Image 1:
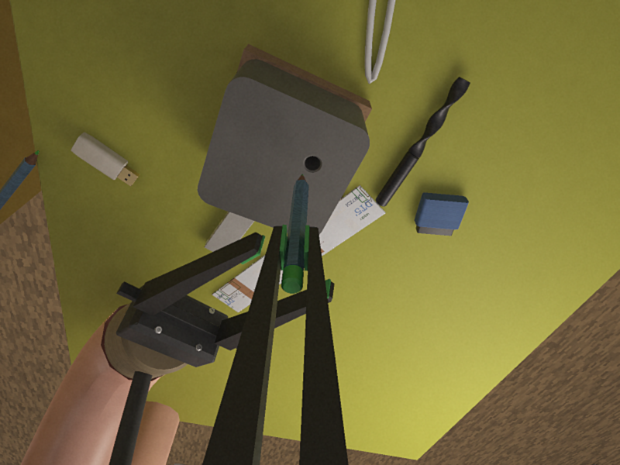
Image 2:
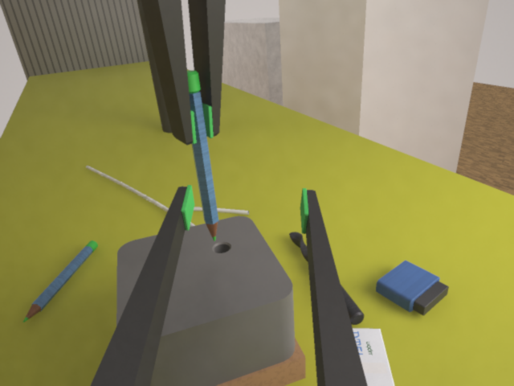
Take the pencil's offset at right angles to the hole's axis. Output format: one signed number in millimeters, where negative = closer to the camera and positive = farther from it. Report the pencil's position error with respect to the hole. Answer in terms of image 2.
-5.0

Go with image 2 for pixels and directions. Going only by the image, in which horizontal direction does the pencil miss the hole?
Leftward

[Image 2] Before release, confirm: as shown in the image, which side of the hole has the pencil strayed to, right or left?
Left

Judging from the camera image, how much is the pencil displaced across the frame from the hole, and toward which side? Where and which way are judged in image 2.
3.5 mm toward the left
